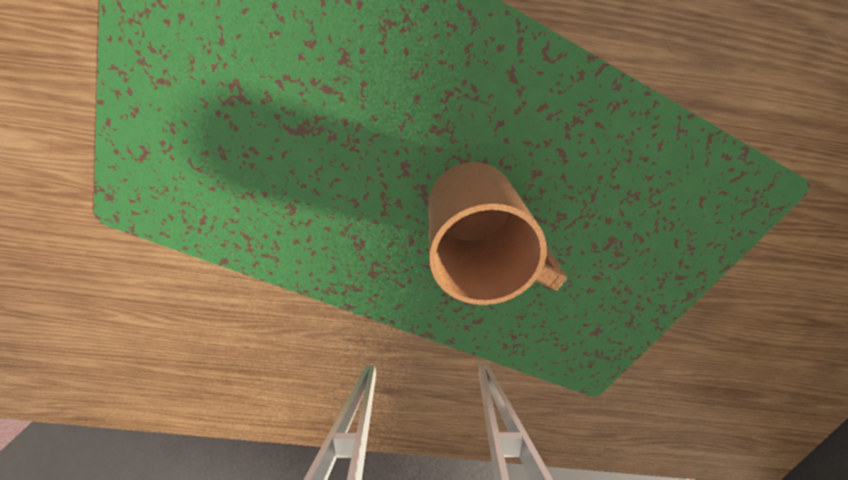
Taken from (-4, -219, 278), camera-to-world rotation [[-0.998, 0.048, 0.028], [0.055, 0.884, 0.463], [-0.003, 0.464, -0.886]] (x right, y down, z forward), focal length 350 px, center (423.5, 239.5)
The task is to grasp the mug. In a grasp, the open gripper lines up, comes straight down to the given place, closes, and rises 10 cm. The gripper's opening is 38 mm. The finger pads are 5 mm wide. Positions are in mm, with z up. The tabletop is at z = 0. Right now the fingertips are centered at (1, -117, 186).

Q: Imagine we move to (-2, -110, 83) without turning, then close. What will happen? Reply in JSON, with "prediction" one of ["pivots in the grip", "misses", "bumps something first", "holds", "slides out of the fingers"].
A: {"prediction": "holds"}

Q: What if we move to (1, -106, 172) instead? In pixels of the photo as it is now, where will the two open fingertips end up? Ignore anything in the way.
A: (383, 362) and (473, 361)

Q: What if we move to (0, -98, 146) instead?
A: (392, 333) and (469, 333)

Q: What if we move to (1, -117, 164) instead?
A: (382, 328) and (471, 327)

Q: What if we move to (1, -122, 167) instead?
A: (379, 323) and (472, 322)
